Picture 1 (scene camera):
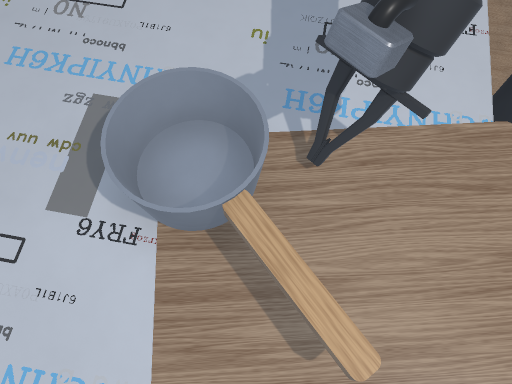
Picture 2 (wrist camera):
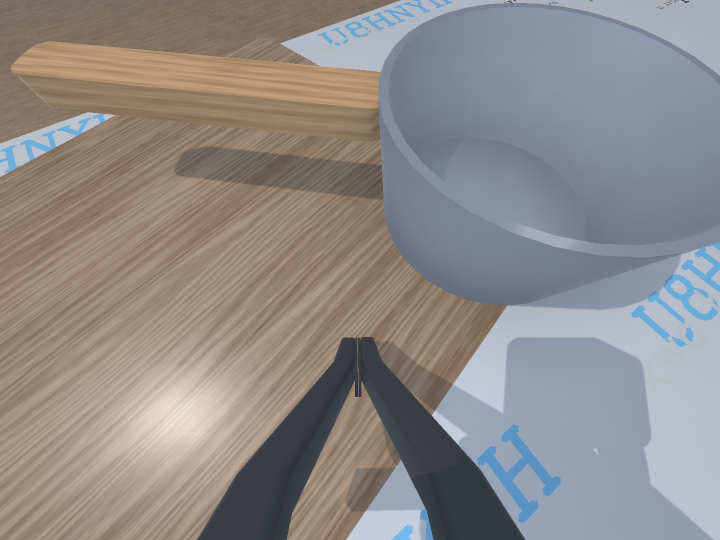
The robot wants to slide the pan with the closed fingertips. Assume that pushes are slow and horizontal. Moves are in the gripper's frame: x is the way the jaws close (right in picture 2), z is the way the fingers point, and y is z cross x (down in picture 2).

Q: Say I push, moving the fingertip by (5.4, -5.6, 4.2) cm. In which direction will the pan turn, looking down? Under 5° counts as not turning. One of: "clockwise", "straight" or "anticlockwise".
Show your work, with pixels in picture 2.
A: The push goes from (357, 348) to (462, 204).
In picture 2, it goes mostly up.
The center of mass is at (483, 173). Projected to the push's height, it's at (473, 192).
The push's line passes through the center of mass.
Pushing up, through the center of mass, slides it with almost no turn.
Answer: straight
